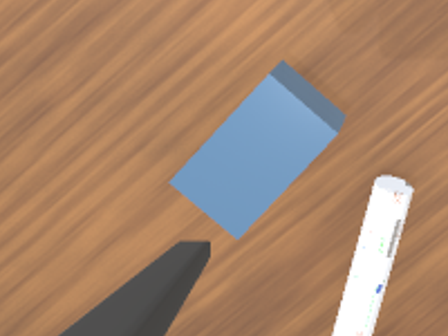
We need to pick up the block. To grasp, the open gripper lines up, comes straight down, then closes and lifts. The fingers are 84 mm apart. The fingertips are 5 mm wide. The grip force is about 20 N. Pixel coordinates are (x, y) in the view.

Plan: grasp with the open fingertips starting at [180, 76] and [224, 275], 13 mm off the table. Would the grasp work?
No.
